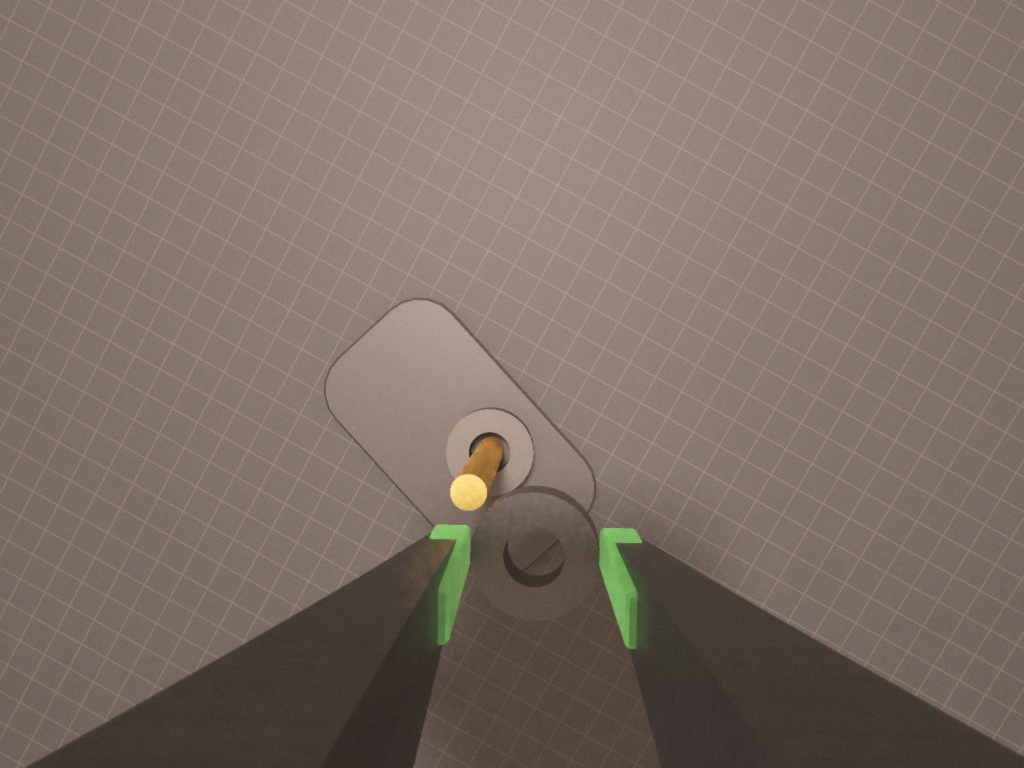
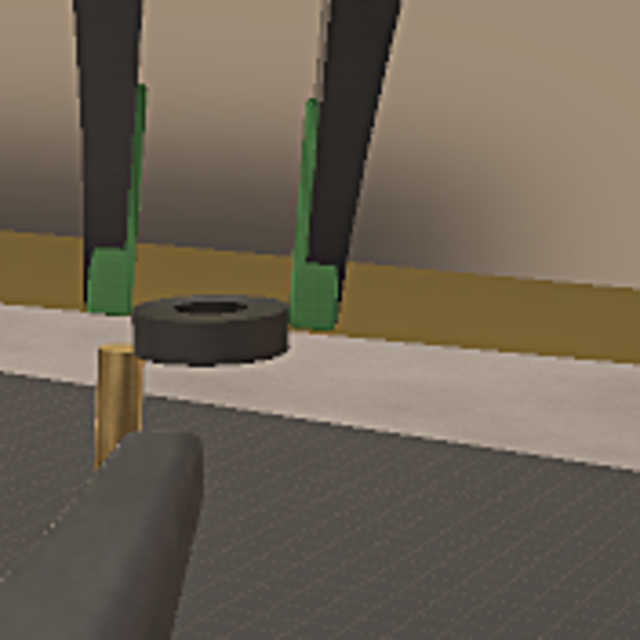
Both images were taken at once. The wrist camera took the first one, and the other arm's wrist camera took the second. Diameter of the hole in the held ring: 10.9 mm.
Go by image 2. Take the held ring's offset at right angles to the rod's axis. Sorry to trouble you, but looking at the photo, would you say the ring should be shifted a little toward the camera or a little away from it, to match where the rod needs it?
away

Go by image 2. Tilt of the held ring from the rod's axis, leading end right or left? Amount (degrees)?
right, 4.5 degrees

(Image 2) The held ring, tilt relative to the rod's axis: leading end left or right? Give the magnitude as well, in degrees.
right, 4.5 degrees

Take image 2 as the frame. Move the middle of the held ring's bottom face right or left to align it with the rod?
left
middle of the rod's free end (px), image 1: [468, 492]
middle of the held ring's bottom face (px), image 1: [537, 546]
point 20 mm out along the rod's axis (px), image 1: [454, 518]
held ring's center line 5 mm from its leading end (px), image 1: [534, 554]
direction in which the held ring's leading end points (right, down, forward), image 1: [0.11, -0.05, 0.99]
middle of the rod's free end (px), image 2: [122, 348]
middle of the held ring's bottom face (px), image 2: [211, 351]
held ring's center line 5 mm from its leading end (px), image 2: [210, 317]
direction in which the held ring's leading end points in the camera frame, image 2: [0.01, 0.98, 0.18]
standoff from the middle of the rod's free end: 2.0 mm
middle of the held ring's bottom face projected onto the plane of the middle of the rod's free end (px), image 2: [210, 364]
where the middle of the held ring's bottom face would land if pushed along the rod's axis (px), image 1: [537, 543]

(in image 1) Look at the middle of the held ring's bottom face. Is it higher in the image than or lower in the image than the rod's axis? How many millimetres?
lower, 9.6 mm

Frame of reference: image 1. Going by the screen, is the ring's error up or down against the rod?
The error is down on the screen.
